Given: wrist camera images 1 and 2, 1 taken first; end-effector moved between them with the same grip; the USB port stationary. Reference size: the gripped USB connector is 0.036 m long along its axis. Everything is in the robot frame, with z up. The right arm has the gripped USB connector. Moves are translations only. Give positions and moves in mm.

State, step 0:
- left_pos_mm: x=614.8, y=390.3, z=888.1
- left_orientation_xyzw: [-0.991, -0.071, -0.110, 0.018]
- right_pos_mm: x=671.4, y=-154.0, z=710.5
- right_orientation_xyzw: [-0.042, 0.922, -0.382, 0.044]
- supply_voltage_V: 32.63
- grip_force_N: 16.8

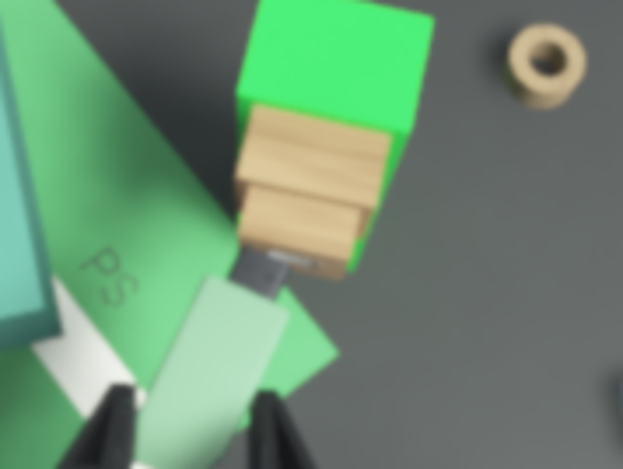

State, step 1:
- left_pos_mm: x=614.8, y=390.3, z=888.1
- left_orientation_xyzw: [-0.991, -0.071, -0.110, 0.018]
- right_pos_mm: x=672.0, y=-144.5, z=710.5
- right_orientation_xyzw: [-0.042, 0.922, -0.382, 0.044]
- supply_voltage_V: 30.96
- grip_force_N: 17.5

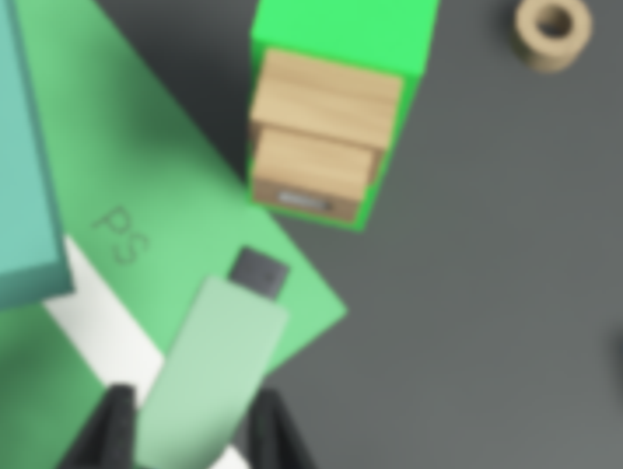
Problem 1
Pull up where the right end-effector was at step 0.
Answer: x=671.4, y=-154.0, z=710.5
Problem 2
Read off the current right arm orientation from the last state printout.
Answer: [-0.042, 0.922, -0.382, 0.044]
